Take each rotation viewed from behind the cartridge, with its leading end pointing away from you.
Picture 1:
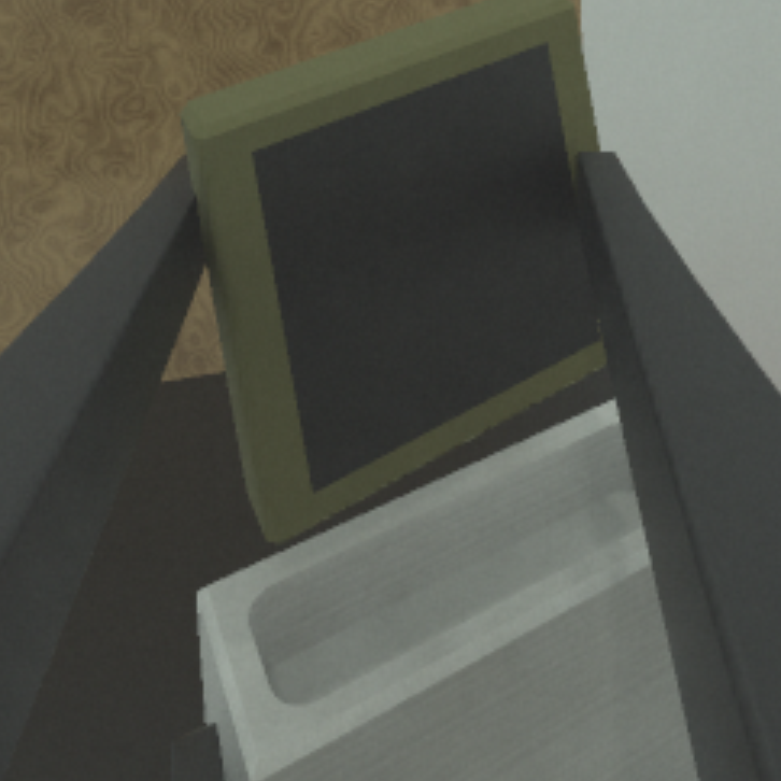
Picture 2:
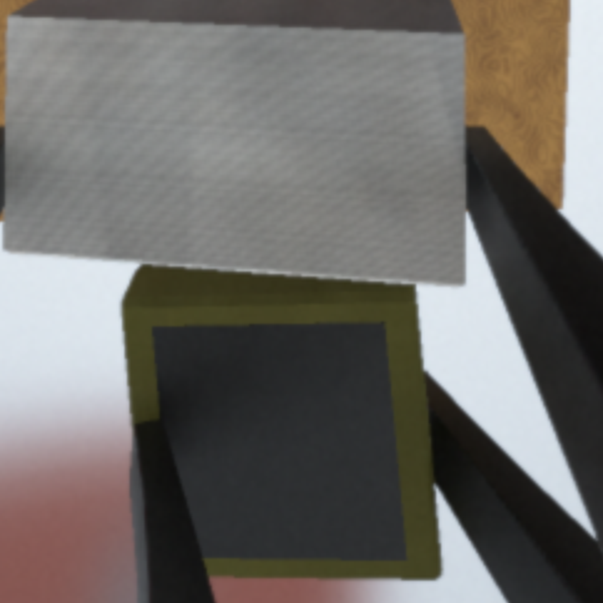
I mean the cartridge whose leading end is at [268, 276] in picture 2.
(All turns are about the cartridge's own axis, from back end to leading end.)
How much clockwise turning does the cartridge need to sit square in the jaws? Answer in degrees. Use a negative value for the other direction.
26
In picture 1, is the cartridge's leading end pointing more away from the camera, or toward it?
Away
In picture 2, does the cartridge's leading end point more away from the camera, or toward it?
Toward
